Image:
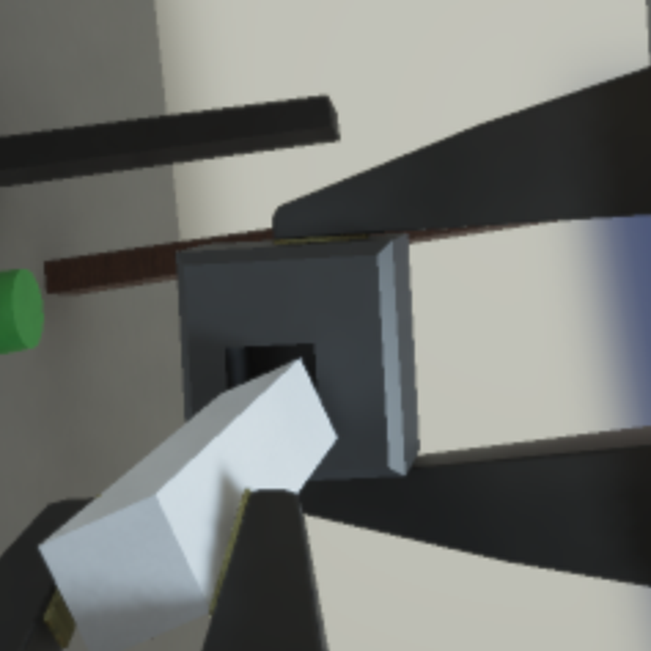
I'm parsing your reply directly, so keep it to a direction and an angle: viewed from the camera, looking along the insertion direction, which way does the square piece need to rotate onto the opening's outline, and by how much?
clockwise 21°
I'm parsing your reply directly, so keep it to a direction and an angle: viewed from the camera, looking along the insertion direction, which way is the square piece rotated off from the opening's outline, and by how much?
counterclockwise 21°
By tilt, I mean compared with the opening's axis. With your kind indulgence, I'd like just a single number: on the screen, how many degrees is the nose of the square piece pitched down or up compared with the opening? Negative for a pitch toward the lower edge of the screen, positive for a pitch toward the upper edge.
+3°
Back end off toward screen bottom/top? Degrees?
Toward screen bottom, 3°
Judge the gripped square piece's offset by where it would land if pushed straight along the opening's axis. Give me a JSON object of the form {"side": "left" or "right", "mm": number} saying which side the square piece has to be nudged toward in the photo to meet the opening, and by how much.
{"side": "left", "mm": 2}
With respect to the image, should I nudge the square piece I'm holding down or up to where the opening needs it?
up
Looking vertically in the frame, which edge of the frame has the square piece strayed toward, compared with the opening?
The bottom edge
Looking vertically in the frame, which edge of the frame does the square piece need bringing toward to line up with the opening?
The top edge
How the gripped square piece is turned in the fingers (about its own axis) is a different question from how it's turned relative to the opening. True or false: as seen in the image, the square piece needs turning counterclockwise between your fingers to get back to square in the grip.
False
